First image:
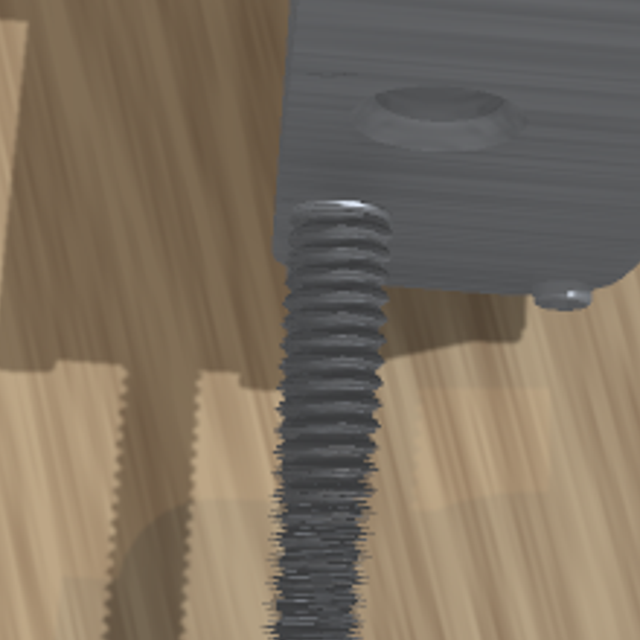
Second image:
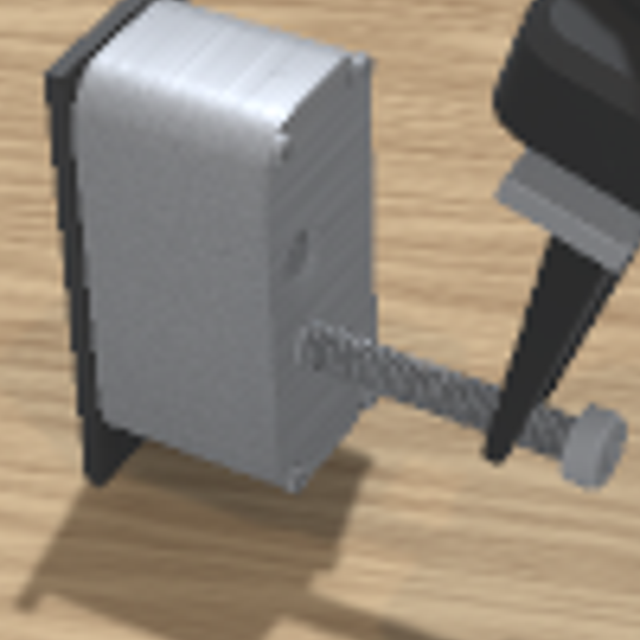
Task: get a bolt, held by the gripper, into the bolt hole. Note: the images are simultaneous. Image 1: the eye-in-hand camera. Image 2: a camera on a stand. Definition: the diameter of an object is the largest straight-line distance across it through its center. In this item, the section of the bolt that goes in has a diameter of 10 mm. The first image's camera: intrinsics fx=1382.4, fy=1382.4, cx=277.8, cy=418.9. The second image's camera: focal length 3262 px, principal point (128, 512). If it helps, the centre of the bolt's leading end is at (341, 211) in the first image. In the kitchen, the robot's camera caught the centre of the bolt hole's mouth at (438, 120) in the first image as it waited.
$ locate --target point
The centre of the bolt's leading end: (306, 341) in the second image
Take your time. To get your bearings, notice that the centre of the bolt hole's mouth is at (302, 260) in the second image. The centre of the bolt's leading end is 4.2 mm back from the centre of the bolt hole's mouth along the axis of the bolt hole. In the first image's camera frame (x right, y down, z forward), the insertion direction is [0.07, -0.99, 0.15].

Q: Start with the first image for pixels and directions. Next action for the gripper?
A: Shift the bolt 0.80 cm right and 1.31 cm to the near side. Then push it straight in.
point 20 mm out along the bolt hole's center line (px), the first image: (425, 354)
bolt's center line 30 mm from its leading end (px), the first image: (320, 534)
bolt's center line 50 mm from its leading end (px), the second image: (534, 425)
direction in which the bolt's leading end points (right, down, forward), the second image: [-0.84, -0.34, 0.42]
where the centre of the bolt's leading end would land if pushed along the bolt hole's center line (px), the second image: (287, 335)
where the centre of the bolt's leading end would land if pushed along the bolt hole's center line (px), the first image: (344, 168)

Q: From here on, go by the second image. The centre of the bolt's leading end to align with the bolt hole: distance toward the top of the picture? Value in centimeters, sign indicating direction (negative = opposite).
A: 1.47

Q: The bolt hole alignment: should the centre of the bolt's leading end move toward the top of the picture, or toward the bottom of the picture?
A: up

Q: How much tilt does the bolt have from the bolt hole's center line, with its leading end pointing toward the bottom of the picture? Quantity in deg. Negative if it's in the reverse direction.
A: -1

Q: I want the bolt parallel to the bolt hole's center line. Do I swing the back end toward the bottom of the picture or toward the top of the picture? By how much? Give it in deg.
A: up, 1 deg

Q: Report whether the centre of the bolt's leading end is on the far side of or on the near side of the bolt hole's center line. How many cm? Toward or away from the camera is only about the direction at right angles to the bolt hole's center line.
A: far side, 0.45 cm

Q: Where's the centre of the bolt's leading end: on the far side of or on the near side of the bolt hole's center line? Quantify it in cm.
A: far side, 0.45 cm
